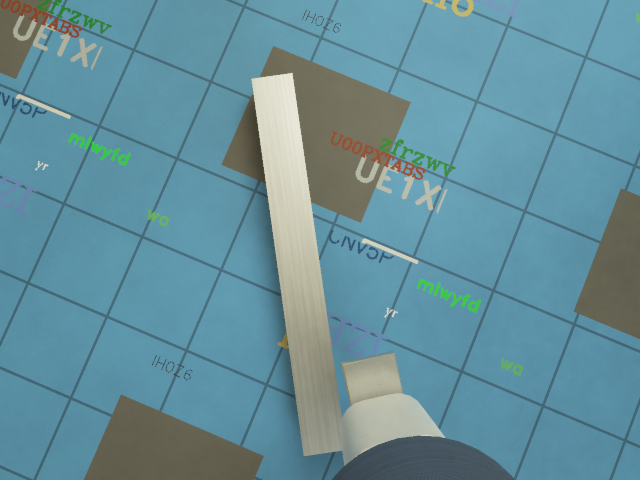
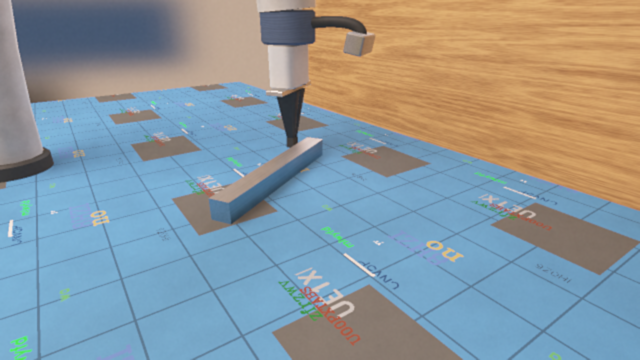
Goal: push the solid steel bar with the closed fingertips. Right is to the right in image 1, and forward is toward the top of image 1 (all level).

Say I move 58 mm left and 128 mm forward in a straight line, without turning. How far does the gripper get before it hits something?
About 42 mm
